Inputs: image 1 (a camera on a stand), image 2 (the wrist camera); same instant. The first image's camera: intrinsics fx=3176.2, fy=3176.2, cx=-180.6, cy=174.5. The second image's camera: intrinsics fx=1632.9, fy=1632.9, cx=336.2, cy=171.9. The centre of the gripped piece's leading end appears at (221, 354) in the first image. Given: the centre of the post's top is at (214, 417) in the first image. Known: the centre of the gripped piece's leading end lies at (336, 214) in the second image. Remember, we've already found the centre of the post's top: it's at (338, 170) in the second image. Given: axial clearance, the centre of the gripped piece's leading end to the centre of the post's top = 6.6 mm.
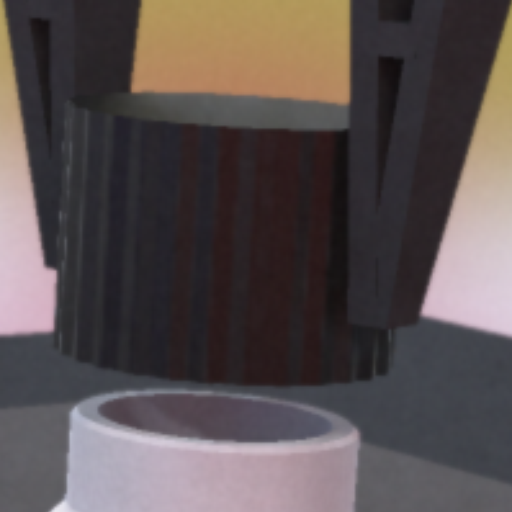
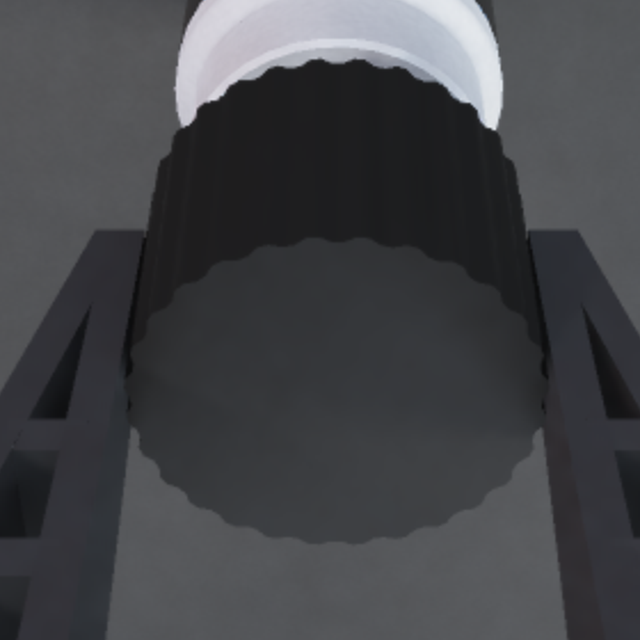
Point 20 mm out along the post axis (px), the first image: (227, 224)
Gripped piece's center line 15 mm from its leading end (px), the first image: (230, 208)
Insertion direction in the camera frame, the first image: [-0.05, 0.99, 0.12]
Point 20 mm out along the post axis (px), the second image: (337, 306)
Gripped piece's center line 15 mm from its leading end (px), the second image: (336, 320)
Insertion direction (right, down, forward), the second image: [0.01, -0.59, 0.80]
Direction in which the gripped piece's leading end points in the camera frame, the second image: [0.00, -0.59, 0.81]
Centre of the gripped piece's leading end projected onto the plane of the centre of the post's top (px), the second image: (337, 172)
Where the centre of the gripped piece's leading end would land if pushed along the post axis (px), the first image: (217, 417)
